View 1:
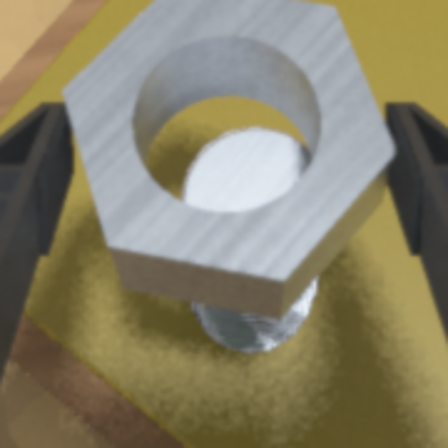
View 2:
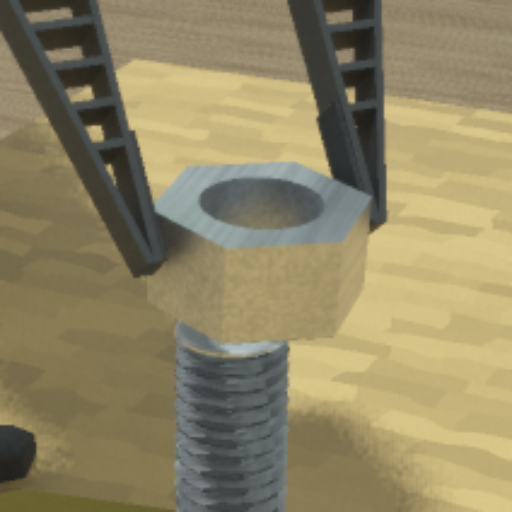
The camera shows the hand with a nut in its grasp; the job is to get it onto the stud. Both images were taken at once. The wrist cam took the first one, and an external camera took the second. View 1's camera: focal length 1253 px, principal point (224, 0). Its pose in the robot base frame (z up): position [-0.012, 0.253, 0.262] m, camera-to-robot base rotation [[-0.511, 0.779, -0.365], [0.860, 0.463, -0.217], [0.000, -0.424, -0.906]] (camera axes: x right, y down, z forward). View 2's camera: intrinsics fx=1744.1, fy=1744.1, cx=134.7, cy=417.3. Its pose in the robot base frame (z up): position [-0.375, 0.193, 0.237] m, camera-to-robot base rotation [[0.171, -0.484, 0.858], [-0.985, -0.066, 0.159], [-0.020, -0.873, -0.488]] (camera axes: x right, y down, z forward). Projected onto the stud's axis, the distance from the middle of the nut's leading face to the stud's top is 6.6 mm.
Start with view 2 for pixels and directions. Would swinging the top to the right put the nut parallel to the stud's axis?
No

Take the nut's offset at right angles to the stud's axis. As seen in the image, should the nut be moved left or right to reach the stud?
Left

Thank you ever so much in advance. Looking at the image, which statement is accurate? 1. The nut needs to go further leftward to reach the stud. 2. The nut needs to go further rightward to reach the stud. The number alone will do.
1

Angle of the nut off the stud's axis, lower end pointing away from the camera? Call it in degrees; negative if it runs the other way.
2

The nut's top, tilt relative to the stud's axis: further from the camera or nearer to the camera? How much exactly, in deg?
Nearer, 2°
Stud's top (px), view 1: (258, 199)
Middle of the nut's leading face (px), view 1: (229, 174)
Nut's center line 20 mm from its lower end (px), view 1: (226, 121)
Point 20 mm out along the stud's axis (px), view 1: (262, 158)
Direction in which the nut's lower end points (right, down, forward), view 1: [0.02, 0.47, 0.88]
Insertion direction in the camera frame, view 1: [0.00, 0.42, 0.91]
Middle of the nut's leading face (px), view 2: (256, 296)
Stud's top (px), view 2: (232, 325)
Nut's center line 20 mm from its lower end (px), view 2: (261, 204)
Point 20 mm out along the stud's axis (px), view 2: (232, 234)
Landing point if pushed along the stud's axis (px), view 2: (255, 325)
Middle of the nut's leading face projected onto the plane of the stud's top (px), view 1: (229, 187)

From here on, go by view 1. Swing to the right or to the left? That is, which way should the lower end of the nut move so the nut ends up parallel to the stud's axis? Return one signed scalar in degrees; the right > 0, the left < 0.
-1
